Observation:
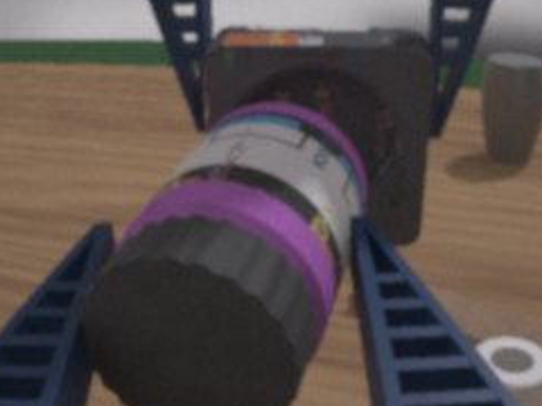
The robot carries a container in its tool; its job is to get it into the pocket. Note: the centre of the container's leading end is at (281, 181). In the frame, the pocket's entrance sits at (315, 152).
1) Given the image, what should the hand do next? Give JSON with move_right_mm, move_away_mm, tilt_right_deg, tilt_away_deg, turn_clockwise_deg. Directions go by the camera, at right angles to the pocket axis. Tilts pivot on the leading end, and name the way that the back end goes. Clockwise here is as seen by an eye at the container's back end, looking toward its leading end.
{"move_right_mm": 6.6, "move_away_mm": 2.2, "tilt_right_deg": 9, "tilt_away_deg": 0, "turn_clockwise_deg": 0}

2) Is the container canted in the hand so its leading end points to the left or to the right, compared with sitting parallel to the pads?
right
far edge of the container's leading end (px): (273, 245)
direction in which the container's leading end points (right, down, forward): [0.26, -0.50, 0.82]
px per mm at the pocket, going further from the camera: 3.8
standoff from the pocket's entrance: 20.8 mm
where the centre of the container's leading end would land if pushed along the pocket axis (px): (289, 139)
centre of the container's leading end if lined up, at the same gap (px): (311, 194)
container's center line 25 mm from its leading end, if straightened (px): (270, 245)
